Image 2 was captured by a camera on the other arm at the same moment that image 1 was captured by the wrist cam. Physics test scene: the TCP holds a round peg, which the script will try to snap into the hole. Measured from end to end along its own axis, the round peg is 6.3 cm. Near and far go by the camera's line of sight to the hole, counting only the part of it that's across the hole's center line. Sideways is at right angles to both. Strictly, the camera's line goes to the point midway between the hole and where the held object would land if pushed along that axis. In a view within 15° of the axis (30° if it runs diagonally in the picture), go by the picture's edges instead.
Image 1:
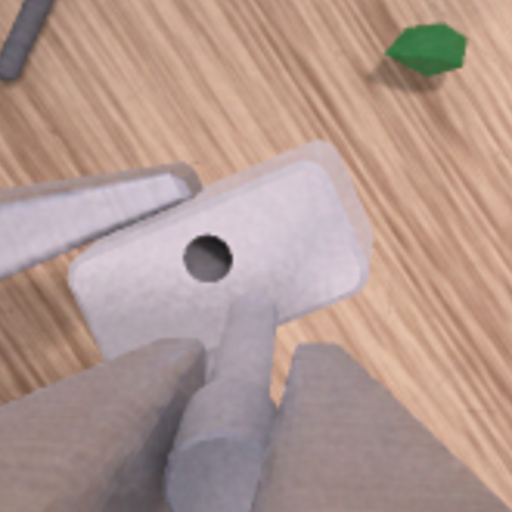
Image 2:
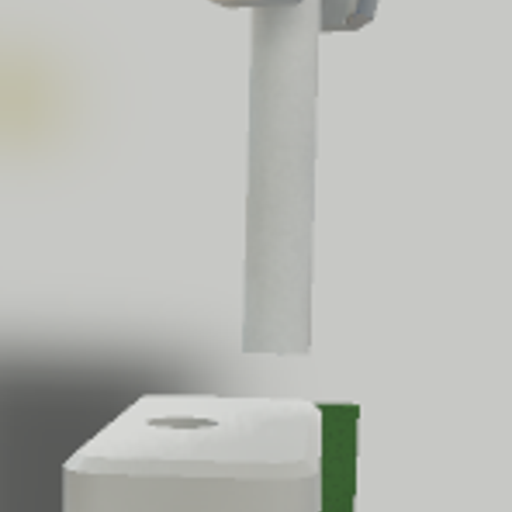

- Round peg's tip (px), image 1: x=253, y=315
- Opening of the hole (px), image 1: x=208, y=258
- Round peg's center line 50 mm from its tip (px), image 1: x=229, y=434
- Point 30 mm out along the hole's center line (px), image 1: x=164, y=315
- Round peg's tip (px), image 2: x=276, y=353
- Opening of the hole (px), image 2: x=182, y=422
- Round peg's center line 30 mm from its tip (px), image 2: x=284, y=57
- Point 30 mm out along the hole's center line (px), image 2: x=187, y=114
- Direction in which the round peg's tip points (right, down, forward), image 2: [-0.03, 1.00, 0.01]
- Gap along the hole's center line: 7 mm
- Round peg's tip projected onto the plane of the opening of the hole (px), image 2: x=274, y=419
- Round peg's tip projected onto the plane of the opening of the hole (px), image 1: x=259, y=302

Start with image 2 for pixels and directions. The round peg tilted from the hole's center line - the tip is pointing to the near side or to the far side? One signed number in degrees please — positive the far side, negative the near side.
-6

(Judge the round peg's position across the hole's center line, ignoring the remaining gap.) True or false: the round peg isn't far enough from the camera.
False

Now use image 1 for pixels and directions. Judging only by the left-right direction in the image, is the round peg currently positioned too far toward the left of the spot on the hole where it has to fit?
No

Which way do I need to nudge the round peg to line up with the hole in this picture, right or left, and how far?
Left, 10 mm
